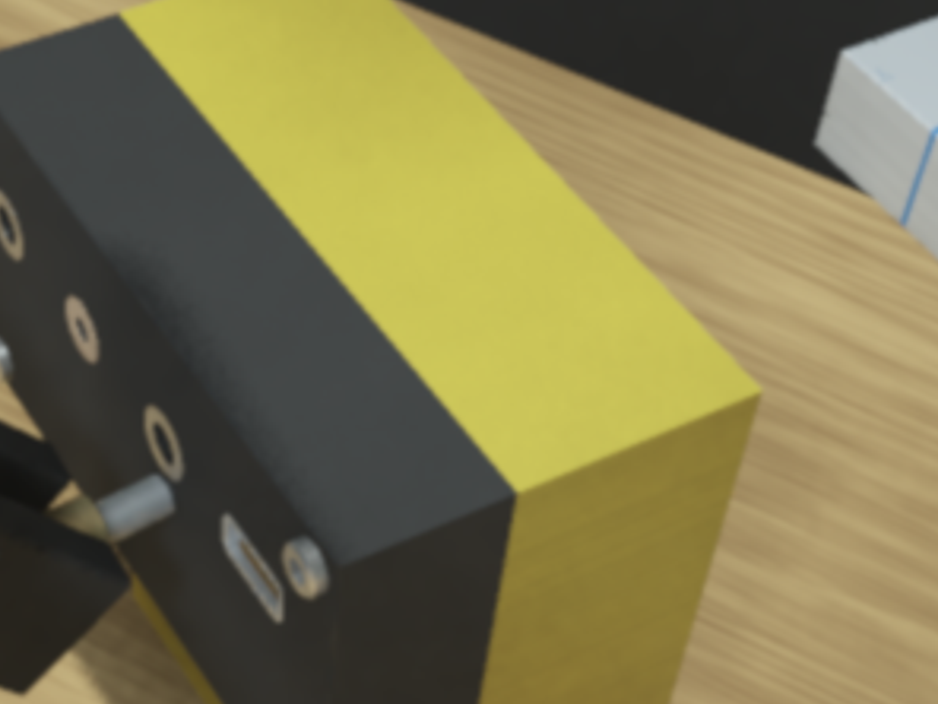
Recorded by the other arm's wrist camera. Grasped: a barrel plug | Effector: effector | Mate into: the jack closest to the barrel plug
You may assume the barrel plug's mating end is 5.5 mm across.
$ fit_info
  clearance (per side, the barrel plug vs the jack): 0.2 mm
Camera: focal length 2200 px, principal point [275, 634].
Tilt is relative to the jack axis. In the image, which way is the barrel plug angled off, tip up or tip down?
Tip up
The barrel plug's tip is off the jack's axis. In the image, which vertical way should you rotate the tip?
Down
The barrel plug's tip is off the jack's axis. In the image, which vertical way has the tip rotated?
Up
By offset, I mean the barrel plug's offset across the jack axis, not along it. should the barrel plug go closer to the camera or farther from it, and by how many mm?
closer to the camera, 4.6 mm
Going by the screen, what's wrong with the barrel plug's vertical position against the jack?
It's low
